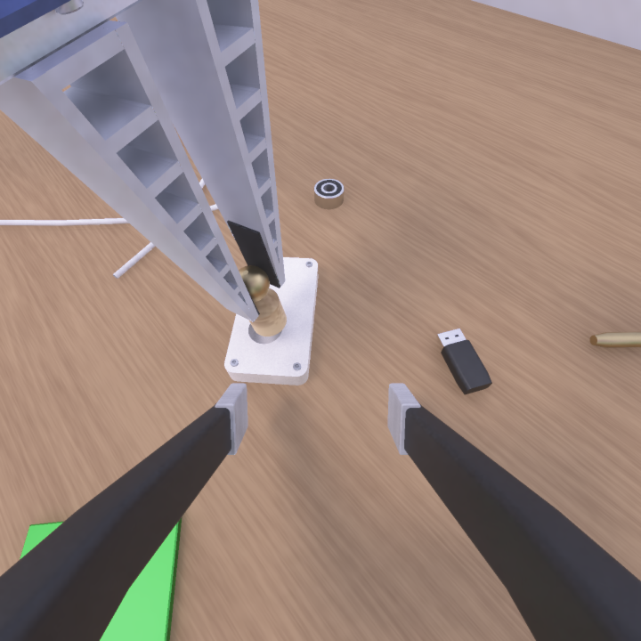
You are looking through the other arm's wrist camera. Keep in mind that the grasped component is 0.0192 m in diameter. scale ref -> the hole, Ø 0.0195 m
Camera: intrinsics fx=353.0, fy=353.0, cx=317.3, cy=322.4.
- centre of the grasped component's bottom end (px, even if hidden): (269, 321)
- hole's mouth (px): (265, 328)
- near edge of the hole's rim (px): (269, 343)
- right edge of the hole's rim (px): (281, 324)
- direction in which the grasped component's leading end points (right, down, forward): [0.14, 0.51, 0.85]
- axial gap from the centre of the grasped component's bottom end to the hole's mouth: 7.2 mm
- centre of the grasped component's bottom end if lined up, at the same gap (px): (263, 322)
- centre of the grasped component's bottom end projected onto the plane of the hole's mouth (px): (271, 328)

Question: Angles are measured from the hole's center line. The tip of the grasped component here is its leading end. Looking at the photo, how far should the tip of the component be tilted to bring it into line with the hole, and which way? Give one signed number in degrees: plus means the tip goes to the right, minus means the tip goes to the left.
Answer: -7°

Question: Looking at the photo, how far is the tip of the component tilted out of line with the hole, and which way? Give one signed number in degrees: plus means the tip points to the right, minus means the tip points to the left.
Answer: 7°
